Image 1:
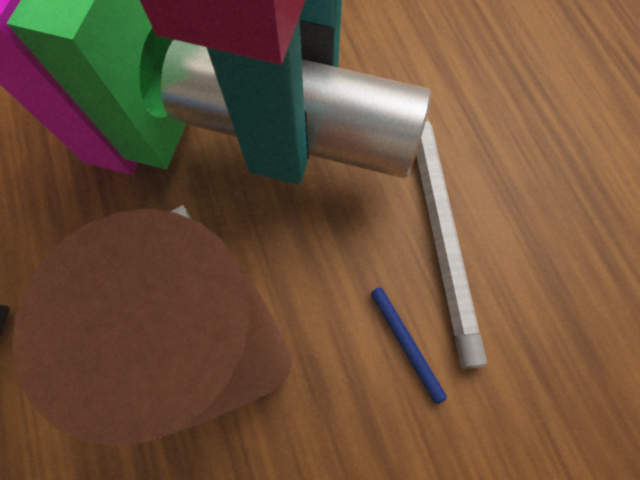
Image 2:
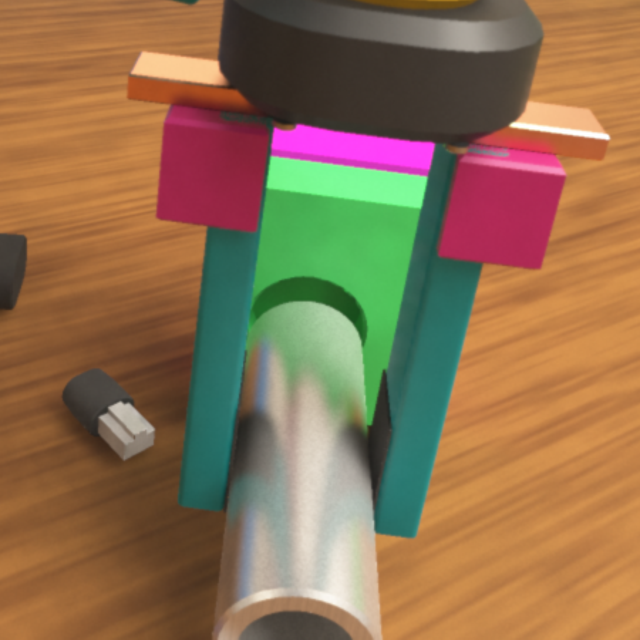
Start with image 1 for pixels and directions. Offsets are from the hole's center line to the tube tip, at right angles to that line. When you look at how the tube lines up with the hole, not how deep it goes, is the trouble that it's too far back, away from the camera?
Yes
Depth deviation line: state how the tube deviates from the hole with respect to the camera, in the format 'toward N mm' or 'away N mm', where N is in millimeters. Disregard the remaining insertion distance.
away 2.4 mm
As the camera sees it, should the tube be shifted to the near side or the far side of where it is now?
the near side
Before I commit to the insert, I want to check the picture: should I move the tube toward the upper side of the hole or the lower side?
Move it toward the upper side in the picture.
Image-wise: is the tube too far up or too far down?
Too far down
